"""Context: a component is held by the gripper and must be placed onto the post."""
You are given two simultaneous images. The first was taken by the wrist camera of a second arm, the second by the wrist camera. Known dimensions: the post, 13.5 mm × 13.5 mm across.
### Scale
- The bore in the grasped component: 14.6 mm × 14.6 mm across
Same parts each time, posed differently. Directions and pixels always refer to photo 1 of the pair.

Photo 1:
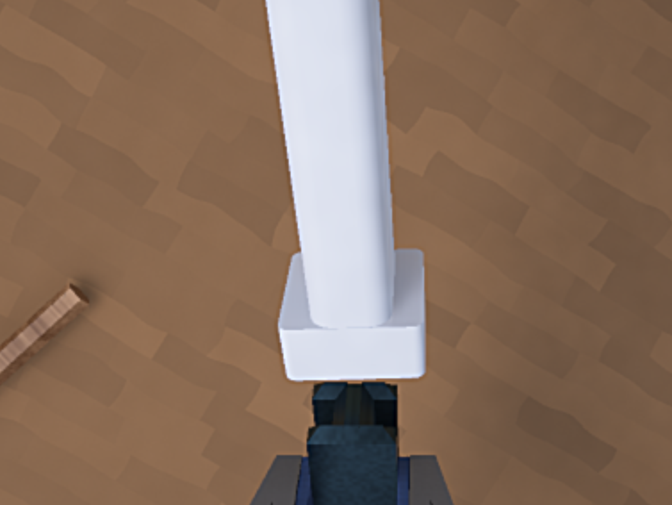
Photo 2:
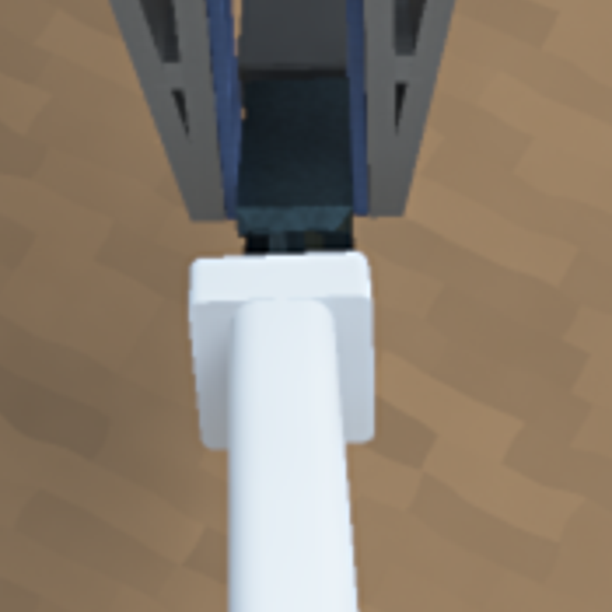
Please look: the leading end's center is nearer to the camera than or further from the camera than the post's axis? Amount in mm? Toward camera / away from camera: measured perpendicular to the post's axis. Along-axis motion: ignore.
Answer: further, 0.4 mm

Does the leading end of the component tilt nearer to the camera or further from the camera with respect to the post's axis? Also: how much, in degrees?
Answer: nearer, 1°
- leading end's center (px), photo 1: (359, 338)
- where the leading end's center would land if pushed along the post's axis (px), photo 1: (362, 401)
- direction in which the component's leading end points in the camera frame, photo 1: [0.04, 0.75, 0.66]

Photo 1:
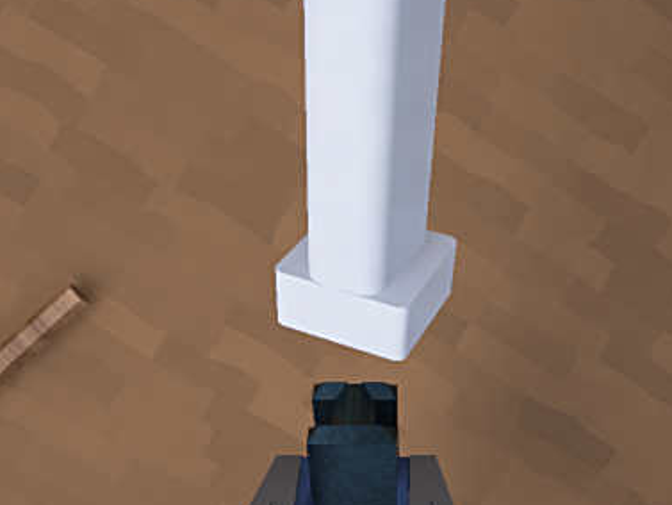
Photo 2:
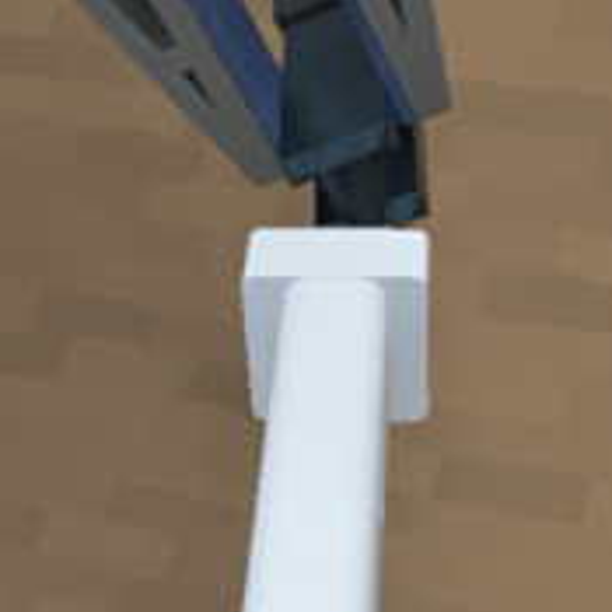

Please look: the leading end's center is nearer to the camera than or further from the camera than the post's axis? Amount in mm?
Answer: further, 1.6 mm

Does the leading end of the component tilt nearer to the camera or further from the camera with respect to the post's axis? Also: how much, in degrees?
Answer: 0°
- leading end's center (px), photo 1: (366, 306)
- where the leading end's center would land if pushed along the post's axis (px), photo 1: (370, 396)
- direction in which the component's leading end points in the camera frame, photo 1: [-0.07, 0.74, 0.67]

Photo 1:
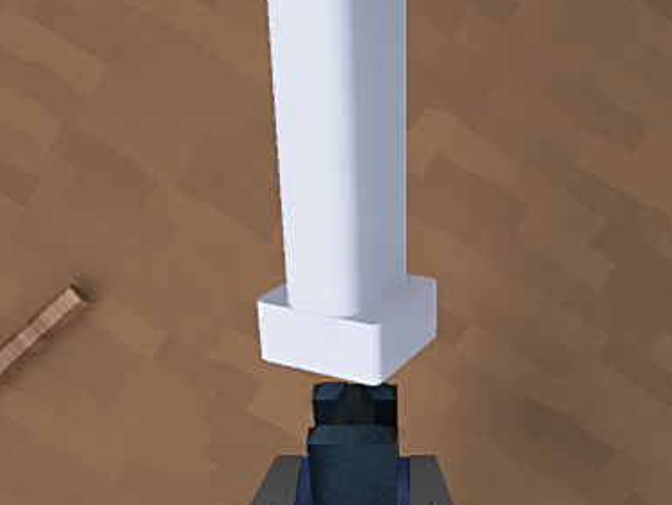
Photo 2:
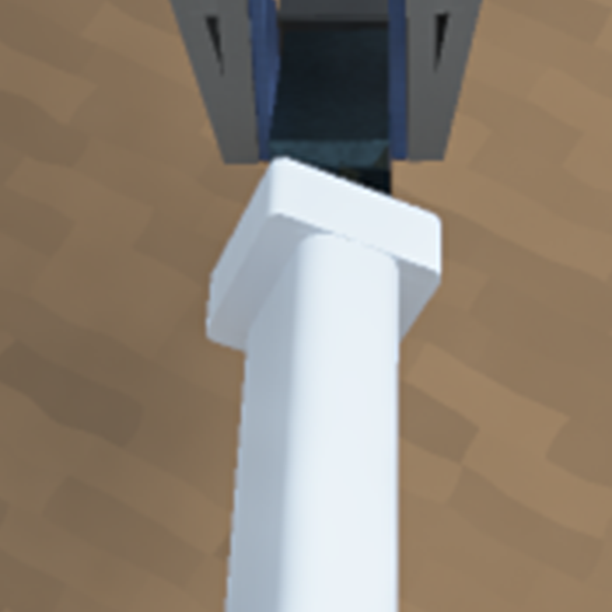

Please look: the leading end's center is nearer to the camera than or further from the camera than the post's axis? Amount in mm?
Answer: nearer, 0.4 mm

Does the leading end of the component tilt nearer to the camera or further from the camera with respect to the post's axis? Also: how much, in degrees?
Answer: nearer, 14°
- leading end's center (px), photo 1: (351, 347)
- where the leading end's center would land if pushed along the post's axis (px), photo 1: (355, 405)
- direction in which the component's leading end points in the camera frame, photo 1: [0.00, 0.88, 0.47]

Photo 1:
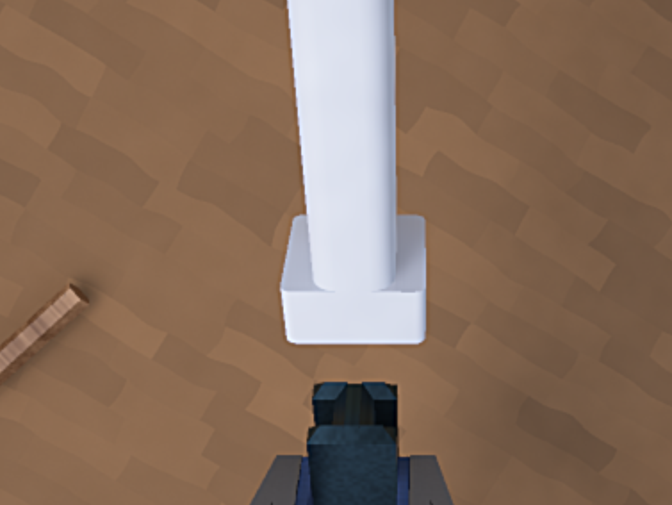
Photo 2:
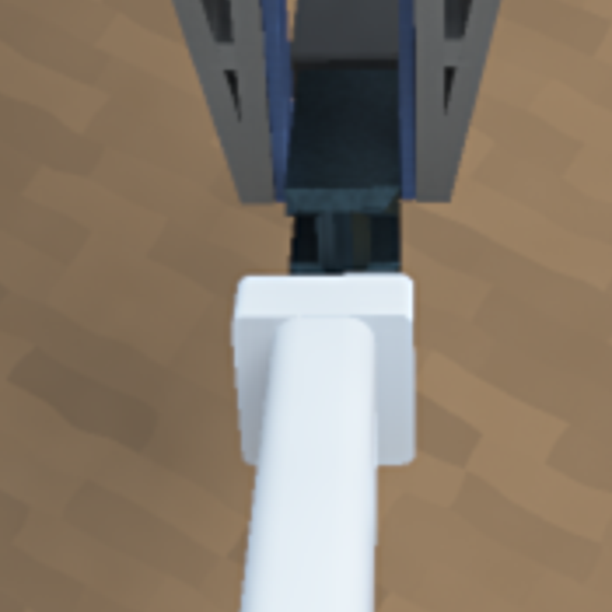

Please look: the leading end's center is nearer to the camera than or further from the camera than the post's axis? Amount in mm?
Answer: further, 3.9 mm

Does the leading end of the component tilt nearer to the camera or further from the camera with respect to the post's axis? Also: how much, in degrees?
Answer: 0°
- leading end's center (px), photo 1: (358, 303)
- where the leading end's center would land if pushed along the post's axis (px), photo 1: (363, 386)
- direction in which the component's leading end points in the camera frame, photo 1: [0.00, 0.73, 0.68]

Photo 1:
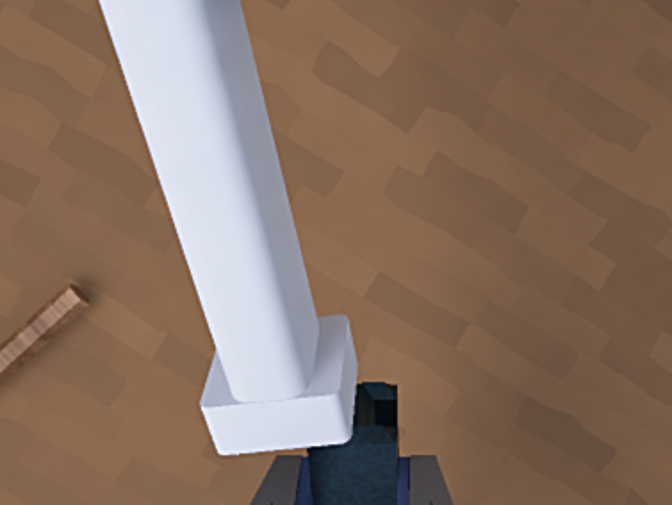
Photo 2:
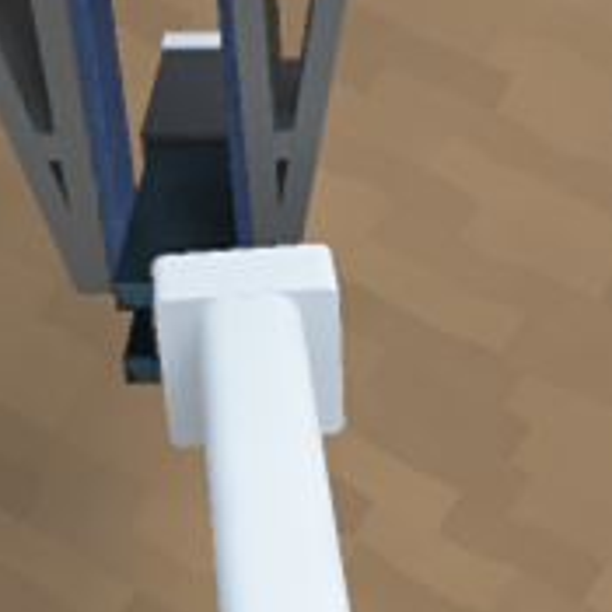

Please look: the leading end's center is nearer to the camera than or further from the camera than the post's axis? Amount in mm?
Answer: nearer, 3.6 mm

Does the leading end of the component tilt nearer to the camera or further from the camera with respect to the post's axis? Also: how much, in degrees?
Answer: nearer, 5°
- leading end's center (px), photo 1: (291, 407)
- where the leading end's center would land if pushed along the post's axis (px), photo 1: (293, 426)
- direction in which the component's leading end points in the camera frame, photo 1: [0.13, 0.77, 0.62]
